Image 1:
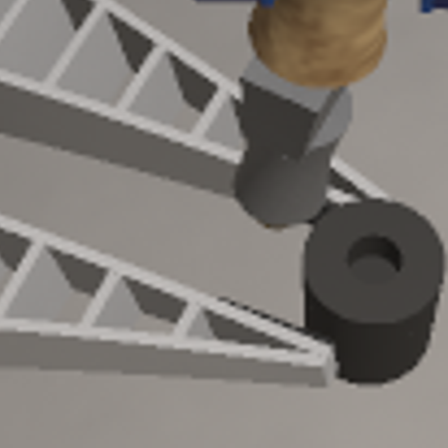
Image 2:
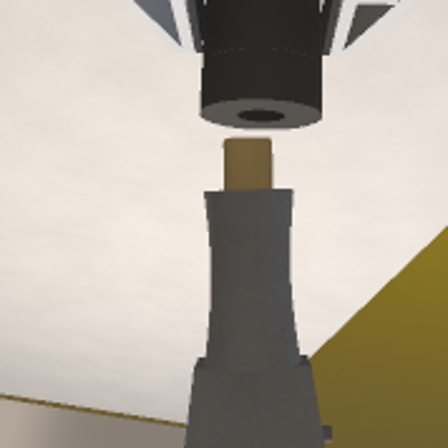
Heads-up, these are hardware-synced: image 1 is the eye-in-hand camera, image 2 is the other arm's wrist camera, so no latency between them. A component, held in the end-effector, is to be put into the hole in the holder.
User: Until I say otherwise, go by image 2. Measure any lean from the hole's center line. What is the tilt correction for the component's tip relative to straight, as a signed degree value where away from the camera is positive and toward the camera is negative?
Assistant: +7°
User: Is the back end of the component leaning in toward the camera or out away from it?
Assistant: away
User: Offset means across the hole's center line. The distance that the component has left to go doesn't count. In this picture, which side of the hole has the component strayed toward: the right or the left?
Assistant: It has strayed toward the left.
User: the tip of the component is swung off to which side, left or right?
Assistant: left
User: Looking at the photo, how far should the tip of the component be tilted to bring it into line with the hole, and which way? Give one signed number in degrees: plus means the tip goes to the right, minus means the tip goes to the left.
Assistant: 3°
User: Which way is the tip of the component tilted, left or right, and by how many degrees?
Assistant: Left, 3 degrees
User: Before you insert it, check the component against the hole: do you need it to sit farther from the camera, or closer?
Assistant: Farther
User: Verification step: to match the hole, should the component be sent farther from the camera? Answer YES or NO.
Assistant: YES
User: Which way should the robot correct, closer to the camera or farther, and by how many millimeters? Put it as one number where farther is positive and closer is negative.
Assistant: +13 mm
